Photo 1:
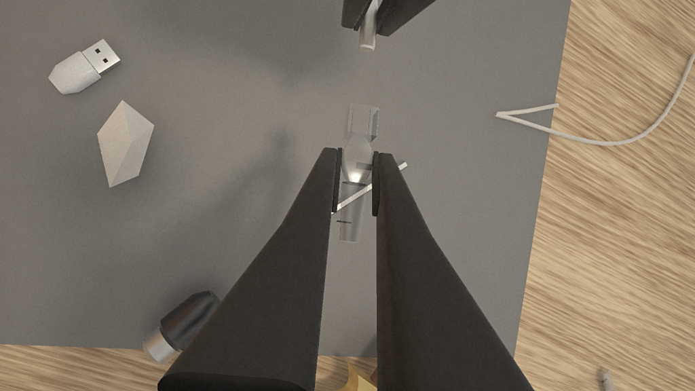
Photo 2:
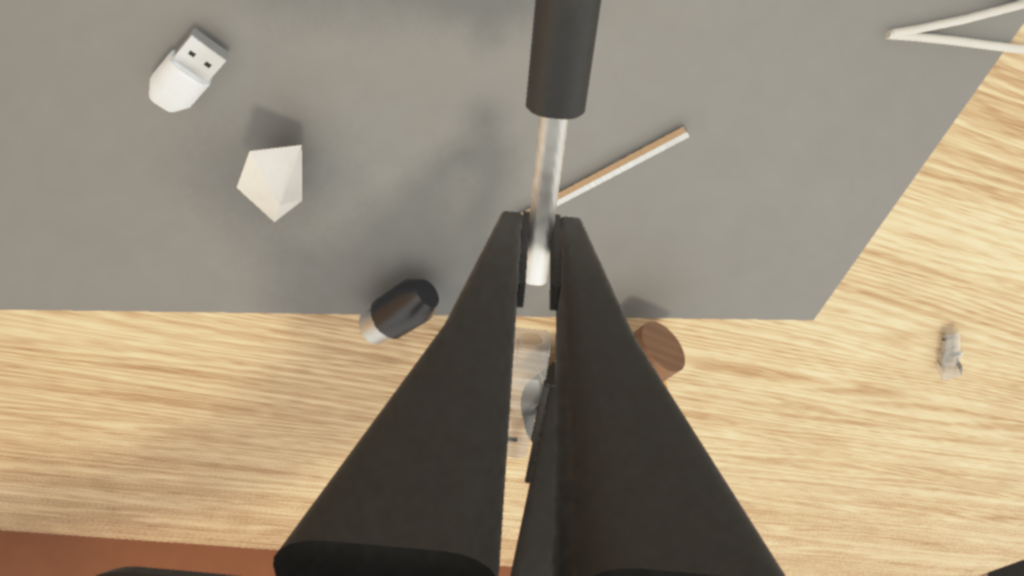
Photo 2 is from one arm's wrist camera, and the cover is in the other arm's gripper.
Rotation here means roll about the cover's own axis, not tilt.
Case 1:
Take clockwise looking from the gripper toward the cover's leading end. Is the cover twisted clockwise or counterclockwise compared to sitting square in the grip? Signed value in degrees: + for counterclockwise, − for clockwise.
-10

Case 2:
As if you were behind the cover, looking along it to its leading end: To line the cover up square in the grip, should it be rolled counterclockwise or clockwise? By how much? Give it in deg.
Counterclockwise, 10 degrees

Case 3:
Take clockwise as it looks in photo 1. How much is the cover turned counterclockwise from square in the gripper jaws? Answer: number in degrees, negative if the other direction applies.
-10

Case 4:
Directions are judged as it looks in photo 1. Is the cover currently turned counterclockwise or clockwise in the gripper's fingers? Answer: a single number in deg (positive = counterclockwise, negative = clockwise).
-10
